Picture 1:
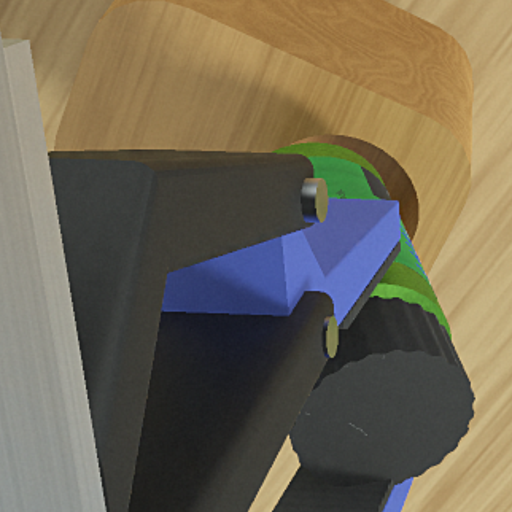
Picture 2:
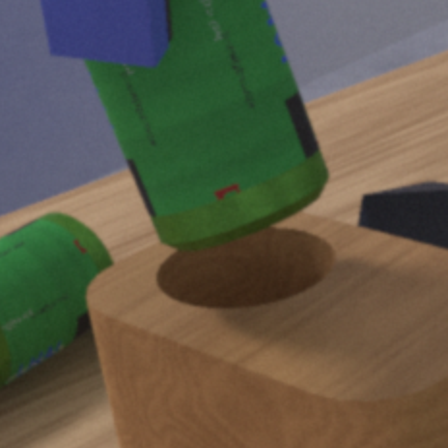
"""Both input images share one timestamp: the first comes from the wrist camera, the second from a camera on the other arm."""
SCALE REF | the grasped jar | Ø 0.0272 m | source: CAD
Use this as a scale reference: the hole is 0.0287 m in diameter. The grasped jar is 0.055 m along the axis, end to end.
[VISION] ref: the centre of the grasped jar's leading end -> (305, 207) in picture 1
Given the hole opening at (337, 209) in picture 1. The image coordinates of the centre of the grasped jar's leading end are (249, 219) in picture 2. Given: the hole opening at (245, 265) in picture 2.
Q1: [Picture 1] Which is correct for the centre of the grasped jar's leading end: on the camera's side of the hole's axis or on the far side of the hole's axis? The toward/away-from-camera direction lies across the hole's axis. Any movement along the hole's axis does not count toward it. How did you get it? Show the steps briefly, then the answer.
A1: Picture 1: leading end at (305, 207), hole at (337, 209)
Picture 2: leading end at (249, 219), hole at (245, 265)
Let g be the gap along the axis, d the offset away from picture 1's camera, and s the offset to the right in picture 1
s ≈ -5.4 mm
In picture 1 it looks 0.8 mm out along the axis: 0.47 g + 0.88 d + 0.02 s = 0.8
In picture 2 it looks 6.7 mm out along the axis: 0.9 g + 0.34 d + 0.26 s = 6.7
Solving: g = 10.8 mm, d = -4.7 mm
=> camera's side

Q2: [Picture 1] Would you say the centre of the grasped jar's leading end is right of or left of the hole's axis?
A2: left

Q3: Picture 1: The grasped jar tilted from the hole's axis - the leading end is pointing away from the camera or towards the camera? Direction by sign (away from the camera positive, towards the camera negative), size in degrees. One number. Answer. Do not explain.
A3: -2

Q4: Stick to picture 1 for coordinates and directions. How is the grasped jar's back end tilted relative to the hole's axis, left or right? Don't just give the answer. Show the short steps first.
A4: Leading end at (305, 207)
50 mm back along its center line: (377, 400)
If it were straight, that would be at (262, 377)
The difference has a component of 118.1 px right
At about 7.42 px/mm, that's 118.1 / 7.42 = 15.9 mm
Its back end leans asin(15.9 / 50) = 19° that way, so its leading end points left
=> right
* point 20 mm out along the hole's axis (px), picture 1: (326, 265)
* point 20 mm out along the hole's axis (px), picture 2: (228, 145)
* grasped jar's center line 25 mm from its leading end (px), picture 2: (185, 57)
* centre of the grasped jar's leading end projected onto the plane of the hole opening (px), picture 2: (258, 283)
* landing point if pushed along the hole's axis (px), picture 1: (312, 178)

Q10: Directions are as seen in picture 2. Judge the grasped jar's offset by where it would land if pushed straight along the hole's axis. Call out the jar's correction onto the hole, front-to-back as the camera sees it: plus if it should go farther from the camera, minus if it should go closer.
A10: +6.9 mm

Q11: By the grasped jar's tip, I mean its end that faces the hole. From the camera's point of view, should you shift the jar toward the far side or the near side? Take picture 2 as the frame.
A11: The far side
